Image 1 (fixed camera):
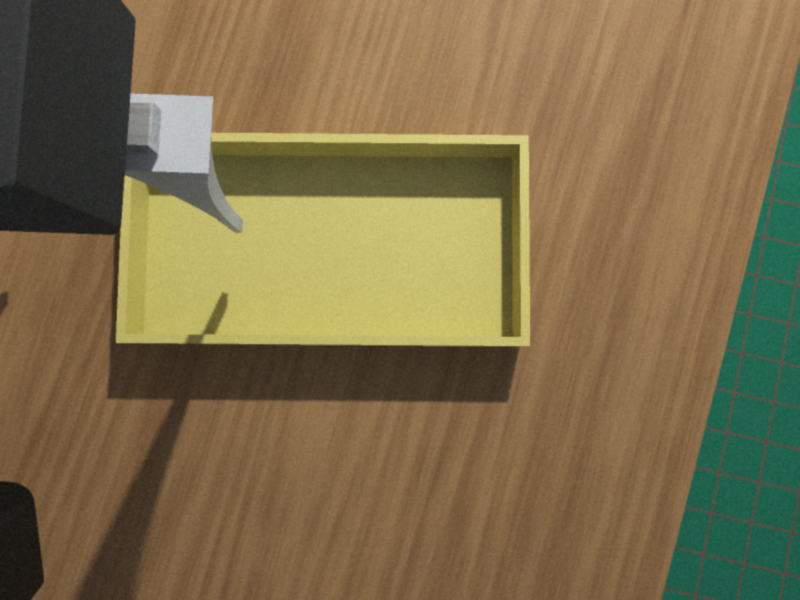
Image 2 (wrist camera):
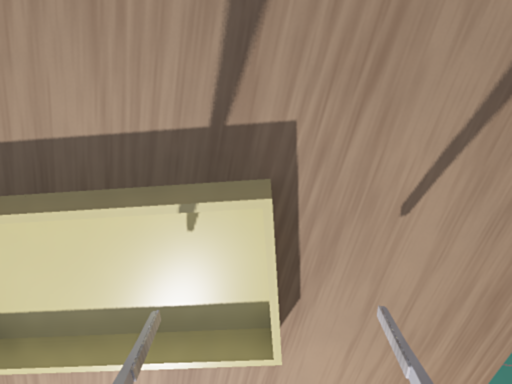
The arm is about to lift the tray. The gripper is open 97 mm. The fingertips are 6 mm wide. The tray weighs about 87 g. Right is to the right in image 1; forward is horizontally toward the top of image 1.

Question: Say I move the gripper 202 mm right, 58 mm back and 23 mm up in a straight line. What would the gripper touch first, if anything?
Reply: Nothing
